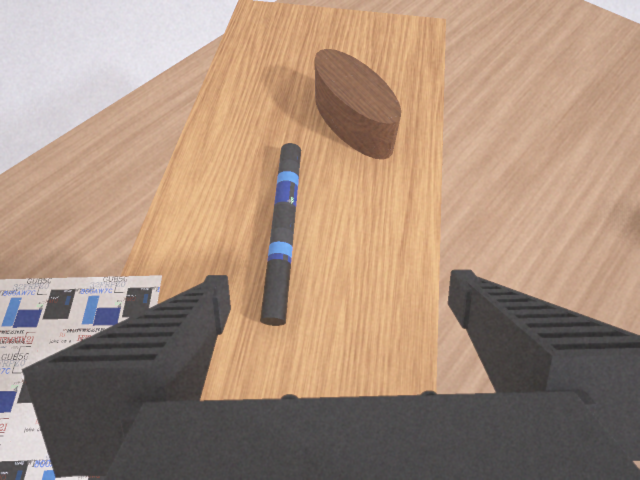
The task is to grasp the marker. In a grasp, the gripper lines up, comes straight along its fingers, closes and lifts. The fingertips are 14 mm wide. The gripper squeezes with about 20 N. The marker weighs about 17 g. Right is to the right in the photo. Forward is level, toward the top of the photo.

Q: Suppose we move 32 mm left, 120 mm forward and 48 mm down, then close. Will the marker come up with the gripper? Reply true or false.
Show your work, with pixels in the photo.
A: Open fingertips: [213, 151] and [354, 148]
Their height above the table: 50 mm
Way in: clear.
Between the pads: nothing. They close 37 mm to the side of it.
Answer: false
